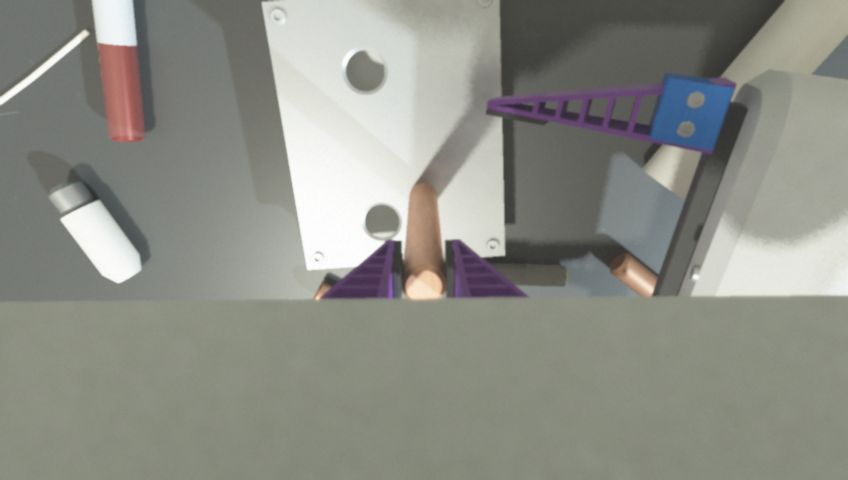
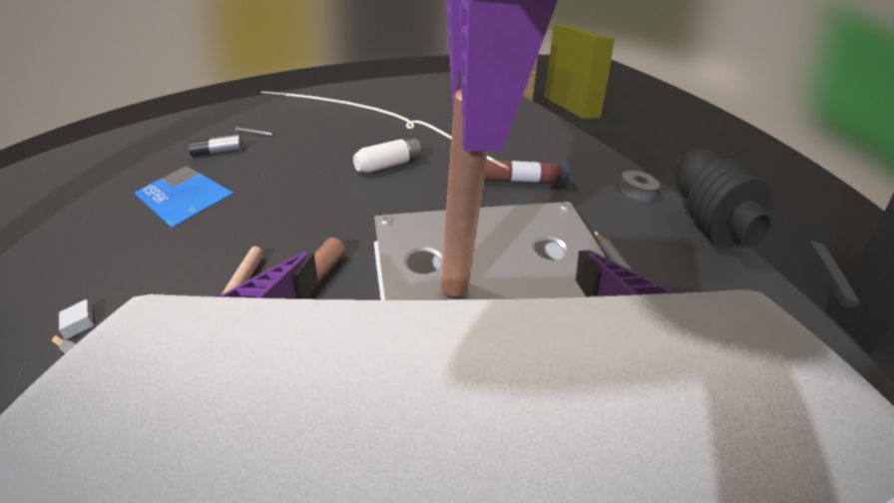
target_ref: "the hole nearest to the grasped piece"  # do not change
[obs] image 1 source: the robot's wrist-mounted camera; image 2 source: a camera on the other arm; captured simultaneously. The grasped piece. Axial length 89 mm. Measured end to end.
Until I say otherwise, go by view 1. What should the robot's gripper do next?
Shift the grasped piece 17 mm left and 14 mm away from the camera. Then guide it straight in.
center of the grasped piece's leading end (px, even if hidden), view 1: (423, 196)
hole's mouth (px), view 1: (381, 222)
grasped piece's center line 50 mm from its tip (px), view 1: (423, 236)
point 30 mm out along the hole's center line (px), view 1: (376, 247)
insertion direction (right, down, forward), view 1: [0.00, -0.36, 0.93]
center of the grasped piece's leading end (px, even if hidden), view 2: (454, 288)
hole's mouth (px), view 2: (423, 260)
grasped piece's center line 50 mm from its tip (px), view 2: (464, 193)
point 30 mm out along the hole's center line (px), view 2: (425, 208)
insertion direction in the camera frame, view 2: [-0.06, 0.73, 0.68]
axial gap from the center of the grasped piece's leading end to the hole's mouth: 0 mm
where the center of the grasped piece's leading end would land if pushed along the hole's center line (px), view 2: (454, 288)
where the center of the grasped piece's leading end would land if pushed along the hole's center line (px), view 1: (423, 196)
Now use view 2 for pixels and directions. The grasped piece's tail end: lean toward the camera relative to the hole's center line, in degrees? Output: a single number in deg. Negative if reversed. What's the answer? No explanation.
0
